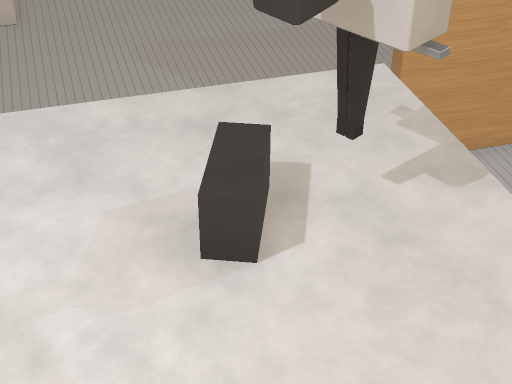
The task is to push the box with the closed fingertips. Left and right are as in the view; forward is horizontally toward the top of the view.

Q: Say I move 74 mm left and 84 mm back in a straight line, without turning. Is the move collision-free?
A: Yes
